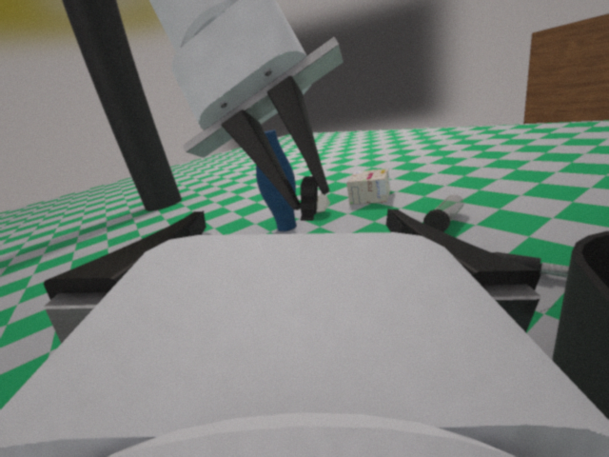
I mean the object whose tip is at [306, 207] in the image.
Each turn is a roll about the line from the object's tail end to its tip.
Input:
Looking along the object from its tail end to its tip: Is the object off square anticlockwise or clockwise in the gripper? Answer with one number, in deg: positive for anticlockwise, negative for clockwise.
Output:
+31
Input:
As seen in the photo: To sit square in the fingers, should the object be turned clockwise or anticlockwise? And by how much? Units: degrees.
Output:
anticlockwise, 31 degrees
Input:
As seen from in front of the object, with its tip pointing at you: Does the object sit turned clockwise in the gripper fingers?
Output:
yes
